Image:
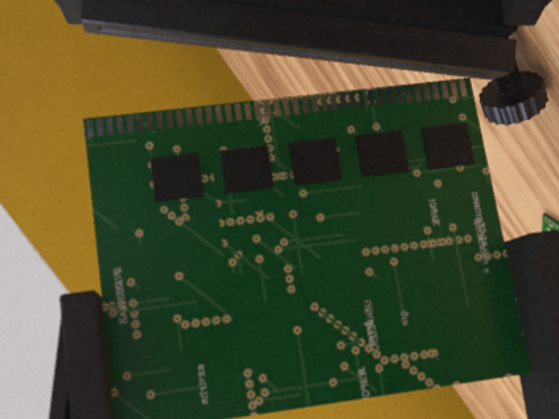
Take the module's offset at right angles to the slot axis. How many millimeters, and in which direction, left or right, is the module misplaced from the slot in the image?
3.0 mm, left

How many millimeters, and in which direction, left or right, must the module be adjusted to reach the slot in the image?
3.0 mm, right

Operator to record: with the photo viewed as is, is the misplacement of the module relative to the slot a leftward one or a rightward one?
Leftward

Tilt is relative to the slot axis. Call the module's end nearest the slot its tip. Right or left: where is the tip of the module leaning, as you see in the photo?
left

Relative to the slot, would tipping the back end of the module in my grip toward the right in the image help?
No

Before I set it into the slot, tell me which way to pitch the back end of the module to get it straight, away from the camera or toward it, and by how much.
Away from the camera by 9°

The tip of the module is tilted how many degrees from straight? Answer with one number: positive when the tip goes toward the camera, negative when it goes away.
-9°
